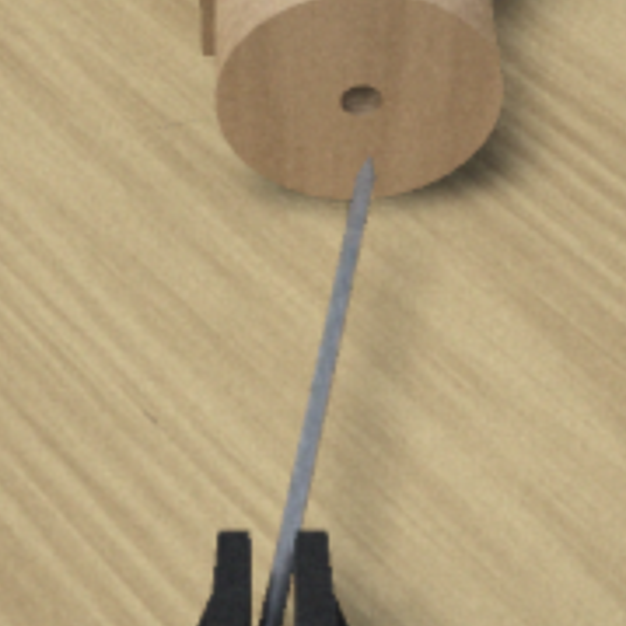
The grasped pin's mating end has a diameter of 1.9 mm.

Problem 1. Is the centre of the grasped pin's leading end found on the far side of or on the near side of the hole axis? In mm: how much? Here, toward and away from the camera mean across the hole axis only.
0.3 mm to the near side

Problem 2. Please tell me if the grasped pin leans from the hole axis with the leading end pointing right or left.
right

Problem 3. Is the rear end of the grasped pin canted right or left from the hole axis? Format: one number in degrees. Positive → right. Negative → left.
-11.6

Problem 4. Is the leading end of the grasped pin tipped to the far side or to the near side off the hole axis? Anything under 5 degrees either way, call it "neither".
neither
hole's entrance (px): (361, 101)
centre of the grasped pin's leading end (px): (370, 156)
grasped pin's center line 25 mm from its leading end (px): (328, 350)
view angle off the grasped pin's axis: 46.1 degrees
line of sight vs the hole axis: 44.5 degrees
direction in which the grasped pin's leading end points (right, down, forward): [0.19, -0.76, 0.62]
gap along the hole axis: 8.3 mm
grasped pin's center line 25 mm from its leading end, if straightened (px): (384, 355)
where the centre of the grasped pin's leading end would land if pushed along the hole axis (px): (366, 98)
